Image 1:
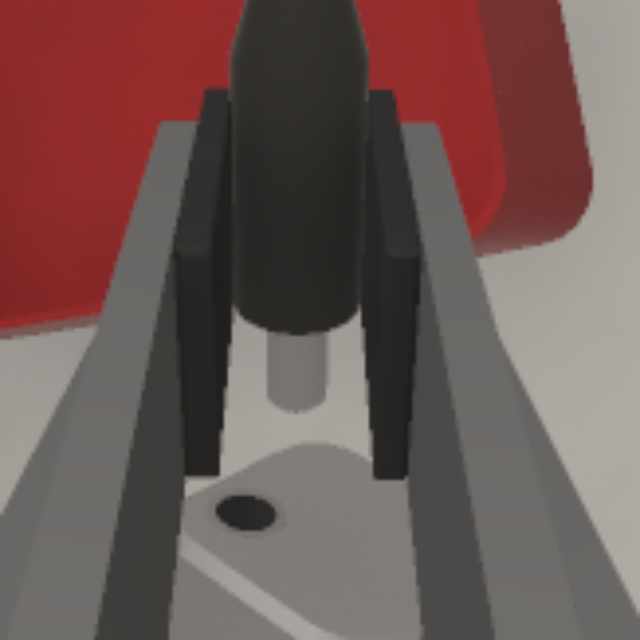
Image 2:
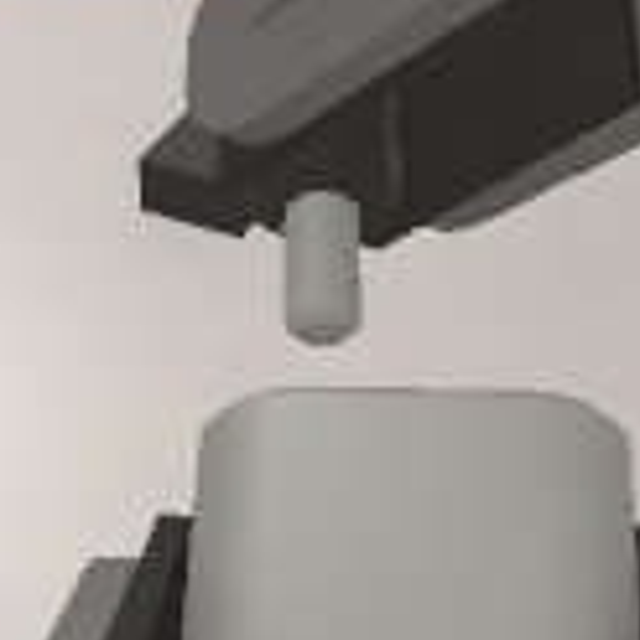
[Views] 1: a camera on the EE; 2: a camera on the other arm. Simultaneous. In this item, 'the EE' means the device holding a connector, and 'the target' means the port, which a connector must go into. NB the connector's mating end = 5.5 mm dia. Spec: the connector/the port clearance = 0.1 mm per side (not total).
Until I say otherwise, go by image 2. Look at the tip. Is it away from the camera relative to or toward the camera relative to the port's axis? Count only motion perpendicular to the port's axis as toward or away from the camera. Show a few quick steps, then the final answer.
Image 2: tip at (322, 334), port at (301, 444)
Image 1: tip at (296, 400), port at (246, 512)
Let g be the gap along the axis, d the offset away from image 2's camera, and s the offset to the right in image 2
s ≈ 1.0 mm
In image 2 it looks 7.9 mm out along the axis: 0.86 g - 0.51 d = 7.9
In image 1 it looks 11.0 mm out along the axis: 0.79 g + 0.5 d - 0.35 s = 11.0
Solving: g = 11.7 mm, d = 4.2 mm
Answer: away

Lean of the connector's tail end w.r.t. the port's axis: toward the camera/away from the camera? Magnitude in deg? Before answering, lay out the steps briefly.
Tip at (322, 334)
10 mm back along its center line: (322, 215)
If it were straight, that would be at (328, 225)
The difference has a component of 10.6 px toward the camera
At about 8.36 px/mm, that's 10.6 / 8.36 = 1.3 mm
Its tail end leans asin(1.3 / 10) = 7° that way, so its tip points away from the camera
Answer: toward, 7 deg
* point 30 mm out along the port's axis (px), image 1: (284, 232)
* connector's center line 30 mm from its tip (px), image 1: (299, 101)
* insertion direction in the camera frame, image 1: [-0.13, 0.94, 0.32]
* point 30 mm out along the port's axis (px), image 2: (322, 107)
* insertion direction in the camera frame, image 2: [-0.02, 0.90, -0.44]
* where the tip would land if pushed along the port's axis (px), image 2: (314, 477)
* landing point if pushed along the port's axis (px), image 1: (281, 499)

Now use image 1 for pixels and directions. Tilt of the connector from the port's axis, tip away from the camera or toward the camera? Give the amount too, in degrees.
away, 4 deg
